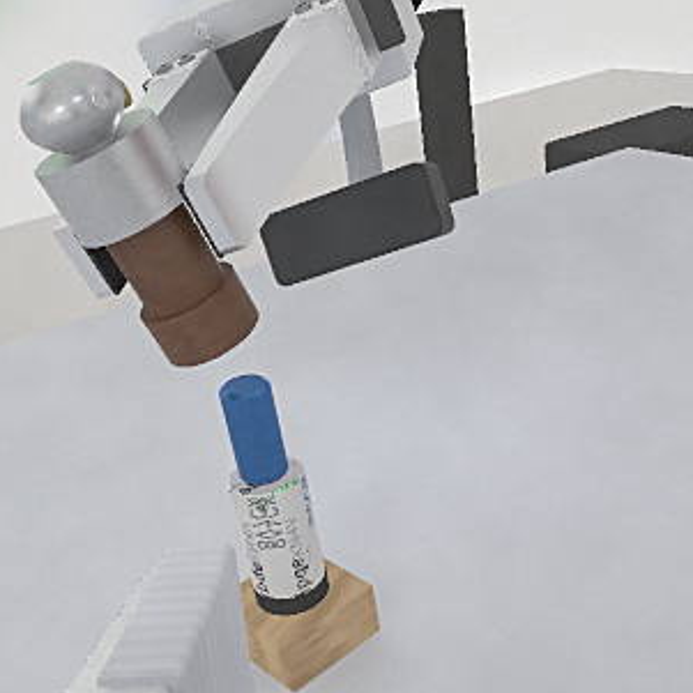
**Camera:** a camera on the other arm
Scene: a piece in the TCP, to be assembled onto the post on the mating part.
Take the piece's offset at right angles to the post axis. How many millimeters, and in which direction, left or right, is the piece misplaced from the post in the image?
4.1 mm, left
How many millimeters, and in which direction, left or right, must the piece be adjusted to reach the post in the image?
4.1 mm, right
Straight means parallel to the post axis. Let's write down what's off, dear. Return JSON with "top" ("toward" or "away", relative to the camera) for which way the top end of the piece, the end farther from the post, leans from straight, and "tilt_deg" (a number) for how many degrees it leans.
{"top": "toward", "tilt_deg": 3}
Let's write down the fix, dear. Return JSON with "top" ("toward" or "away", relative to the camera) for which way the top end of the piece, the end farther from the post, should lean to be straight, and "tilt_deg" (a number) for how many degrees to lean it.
{"top": "away", "tilt_deg": 3}
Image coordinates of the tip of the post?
x=243, y=383
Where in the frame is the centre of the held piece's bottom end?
x=214, y=336
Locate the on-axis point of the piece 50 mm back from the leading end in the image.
x=92, y=139
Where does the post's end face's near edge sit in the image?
x=245, y=392
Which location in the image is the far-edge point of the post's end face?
x=241, y=375
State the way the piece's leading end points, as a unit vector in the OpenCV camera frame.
[0.38, 0.73, 0.57]
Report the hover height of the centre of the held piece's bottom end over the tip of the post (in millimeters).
13.0 mm
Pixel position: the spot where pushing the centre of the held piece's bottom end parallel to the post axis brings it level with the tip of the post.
x=226, y=385
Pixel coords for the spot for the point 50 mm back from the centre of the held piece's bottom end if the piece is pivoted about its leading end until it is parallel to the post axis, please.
x=159, y=115
